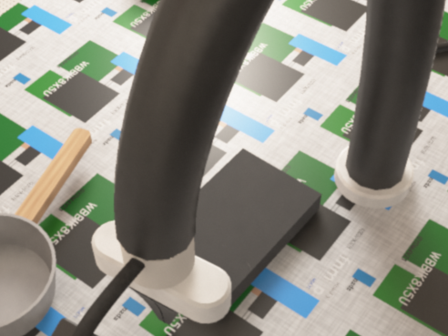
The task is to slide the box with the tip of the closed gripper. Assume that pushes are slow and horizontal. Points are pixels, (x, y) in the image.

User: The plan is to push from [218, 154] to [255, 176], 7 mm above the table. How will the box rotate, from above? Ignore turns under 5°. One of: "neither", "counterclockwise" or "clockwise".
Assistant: clockwise

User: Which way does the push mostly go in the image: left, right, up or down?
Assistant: right
